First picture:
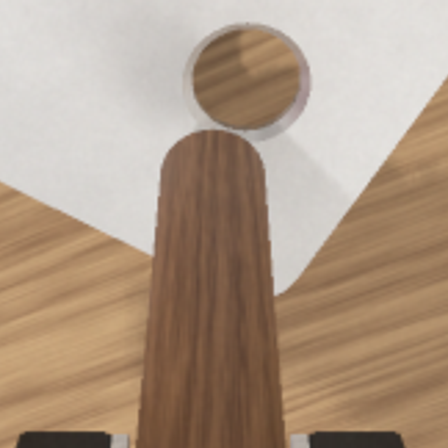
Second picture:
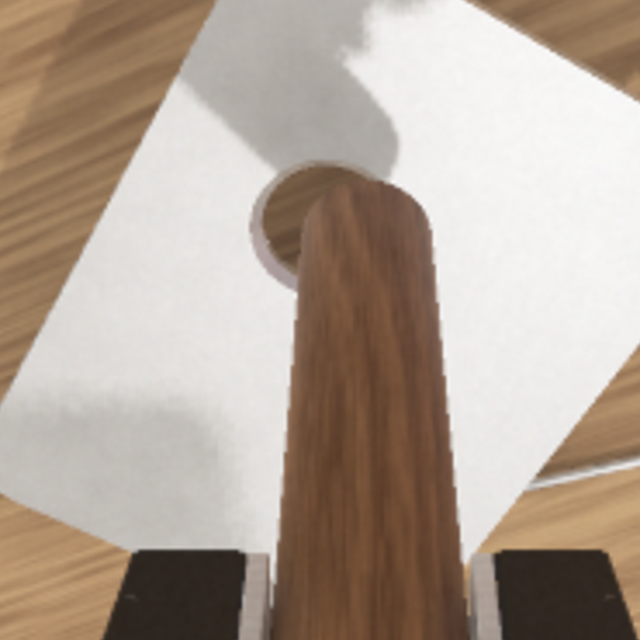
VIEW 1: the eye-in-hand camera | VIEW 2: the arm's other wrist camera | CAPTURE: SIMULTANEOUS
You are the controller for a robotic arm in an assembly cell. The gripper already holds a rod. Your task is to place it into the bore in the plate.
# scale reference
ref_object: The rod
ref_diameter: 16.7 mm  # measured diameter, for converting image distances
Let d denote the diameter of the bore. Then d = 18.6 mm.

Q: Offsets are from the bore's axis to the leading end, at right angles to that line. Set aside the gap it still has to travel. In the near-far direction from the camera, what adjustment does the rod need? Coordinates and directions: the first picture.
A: Move it nearer the camera.

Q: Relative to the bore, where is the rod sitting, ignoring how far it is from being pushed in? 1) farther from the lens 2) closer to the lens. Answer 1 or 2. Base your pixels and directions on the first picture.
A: 1
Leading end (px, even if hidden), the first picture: (212, 172)
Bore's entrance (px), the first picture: (246, 84)
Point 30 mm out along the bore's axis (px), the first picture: (252, 166)
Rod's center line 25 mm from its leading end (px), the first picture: (212, 253)
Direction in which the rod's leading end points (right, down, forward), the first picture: [0.01, -0.53, 0.85]
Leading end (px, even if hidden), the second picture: (366, 233)
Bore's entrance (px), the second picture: (326, 230)
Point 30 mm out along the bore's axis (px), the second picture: (320, 340)
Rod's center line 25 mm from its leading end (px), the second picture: (367, 333)
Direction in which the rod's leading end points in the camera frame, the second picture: [-0.01, -0.52, 0.86]
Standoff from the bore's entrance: 16.7 mm
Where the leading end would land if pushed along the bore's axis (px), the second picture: (367, 179)
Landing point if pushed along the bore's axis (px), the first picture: (212, 127)
